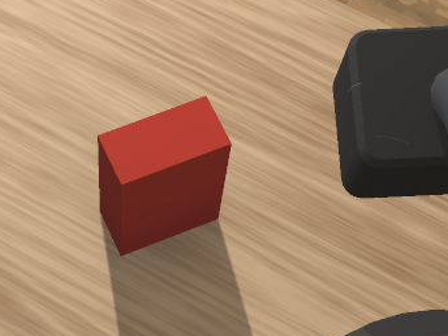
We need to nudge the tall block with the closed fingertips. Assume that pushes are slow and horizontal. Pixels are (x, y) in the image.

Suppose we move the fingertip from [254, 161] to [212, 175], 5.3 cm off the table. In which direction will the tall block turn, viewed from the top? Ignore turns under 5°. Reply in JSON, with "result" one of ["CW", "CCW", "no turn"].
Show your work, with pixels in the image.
In the image, it goes mostly left.
The center of mass is at [161, 179]. Projected to the push's height, it's at [162, 168].
The push's line passes below the center of mass.
Pushing left, below the center of mass, turns it clockwise.
Answer: {"result": "CW"}
